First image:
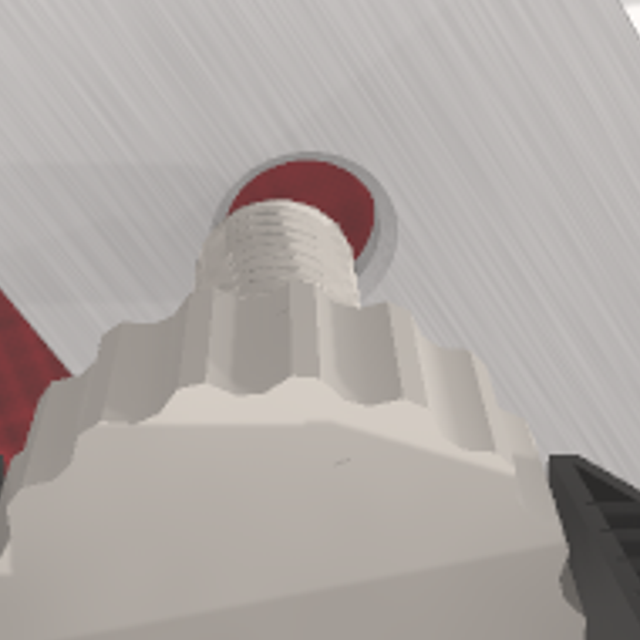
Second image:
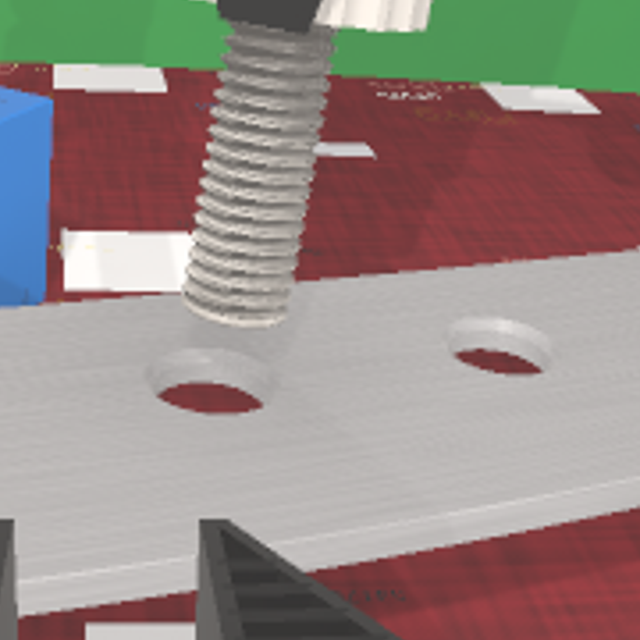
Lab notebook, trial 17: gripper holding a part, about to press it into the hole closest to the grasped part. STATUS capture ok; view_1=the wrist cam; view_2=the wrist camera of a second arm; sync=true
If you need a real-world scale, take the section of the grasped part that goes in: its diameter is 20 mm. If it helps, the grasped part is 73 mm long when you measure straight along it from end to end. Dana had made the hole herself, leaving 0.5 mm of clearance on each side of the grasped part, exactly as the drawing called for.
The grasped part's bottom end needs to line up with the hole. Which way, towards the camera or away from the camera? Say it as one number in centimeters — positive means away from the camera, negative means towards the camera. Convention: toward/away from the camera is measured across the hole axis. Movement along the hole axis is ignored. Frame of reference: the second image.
-0.5

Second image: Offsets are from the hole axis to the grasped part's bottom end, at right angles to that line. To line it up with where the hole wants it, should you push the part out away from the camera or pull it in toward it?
Pull in

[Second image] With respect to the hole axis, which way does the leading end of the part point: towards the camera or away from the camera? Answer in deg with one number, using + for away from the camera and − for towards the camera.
-6

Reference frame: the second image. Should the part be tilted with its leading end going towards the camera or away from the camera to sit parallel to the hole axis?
away

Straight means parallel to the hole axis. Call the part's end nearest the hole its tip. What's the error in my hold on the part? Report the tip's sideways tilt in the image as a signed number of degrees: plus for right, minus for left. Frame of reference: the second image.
-4°

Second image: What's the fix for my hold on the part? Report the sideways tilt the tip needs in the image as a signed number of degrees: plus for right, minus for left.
4°
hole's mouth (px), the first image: [304, 239]
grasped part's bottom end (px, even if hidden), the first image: [276, 271]
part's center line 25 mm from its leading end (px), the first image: [276, 365]
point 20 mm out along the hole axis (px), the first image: [326, 313]
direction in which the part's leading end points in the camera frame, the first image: [0.00, -0.34, 0.94]
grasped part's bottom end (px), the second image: [232, 309]
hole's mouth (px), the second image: [212, 379]
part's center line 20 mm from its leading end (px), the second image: [252, 203]
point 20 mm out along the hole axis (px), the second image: [221, 278]
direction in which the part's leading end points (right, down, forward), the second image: [-0.14, 0.94, 0.30]
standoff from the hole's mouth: 1.2 cm
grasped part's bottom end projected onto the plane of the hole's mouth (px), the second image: [227, 368]
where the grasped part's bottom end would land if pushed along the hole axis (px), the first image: [265, 228]

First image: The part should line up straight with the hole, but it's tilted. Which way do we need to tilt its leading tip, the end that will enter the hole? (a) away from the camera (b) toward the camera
b
